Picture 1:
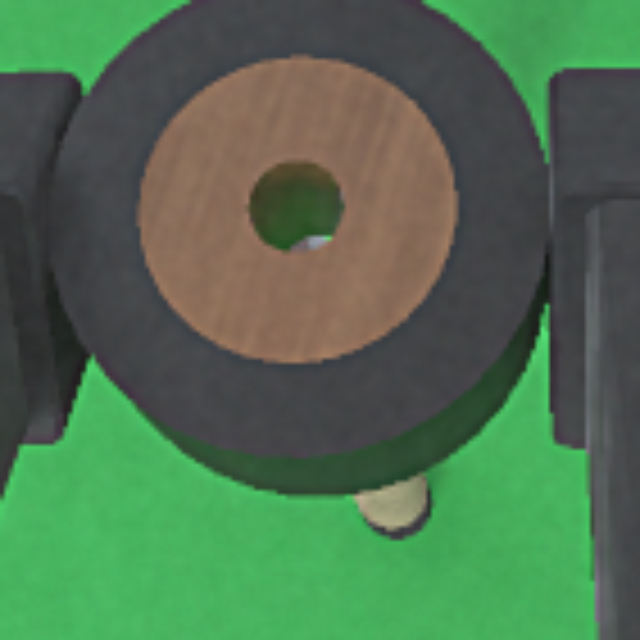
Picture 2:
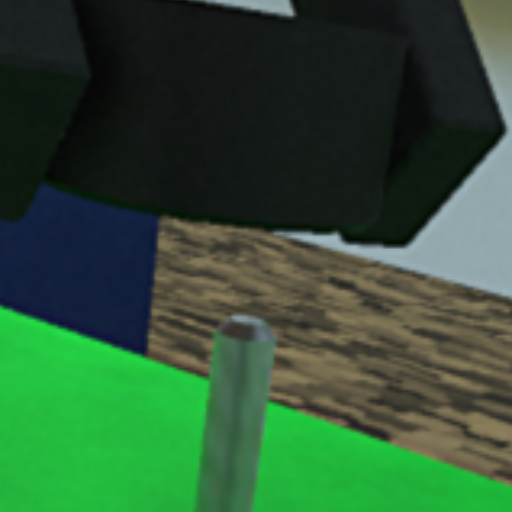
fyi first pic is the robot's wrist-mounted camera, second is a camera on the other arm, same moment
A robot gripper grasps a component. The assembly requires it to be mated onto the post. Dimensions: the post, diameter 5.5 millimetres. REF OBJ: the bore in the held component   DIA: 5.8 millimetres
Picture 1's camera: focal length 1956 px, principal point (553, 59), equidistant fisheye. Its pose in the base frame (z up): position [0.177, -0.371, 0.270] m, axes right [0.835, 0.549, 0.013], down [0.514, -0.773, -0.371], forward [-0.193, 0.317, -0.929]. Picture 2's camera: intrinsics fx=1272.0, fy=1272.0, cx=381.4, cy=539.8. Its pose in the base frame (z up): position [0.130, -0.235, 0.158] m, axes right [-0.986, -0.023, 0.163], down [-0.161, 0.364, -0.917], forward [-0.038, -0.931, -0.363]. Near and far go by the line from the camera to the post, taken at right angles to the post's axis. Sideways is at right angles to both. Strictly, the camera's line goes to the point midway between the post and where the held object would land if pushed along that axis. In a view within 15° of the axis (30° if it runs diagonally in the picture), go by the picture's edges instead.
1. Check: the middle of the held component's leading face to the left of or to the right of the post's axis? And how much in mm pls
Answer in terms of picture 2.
Left, 4.9 mm

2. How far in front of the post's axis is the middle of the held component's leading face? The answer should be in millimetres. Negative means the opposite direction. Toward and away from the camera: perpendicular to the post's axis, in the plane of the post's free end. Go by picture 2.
-2.4

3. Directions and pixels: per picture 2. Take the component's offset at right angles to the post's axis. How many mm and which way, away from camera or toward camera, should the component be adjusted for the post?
2.4 mm toward the camera.

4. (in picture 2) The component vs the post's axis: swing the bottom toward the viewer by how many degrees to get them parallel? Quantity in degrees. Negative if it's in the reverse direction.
0.0
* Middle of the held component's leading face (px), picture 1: (321, 276)
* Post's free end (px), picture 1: (291, 253)
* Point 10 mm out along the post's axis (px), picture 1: (275, 213)
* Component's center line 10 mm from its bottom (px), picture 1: (306, 234)
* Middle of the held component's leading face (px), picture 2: (205, 198)
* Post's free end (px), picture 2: (247, 319)
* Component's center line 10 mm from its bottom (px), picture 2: (218, 78)
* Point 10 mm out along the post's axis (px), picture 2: (262, 206)
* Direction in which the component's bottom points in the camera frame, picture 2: [-0.16, 0.92, 0.36]
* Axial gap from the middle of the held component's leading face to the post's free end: 9.6 mm
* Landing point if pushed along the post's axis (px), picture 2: (193, 306)
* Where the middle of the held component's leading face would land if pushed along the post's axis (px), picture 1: (335, 311)
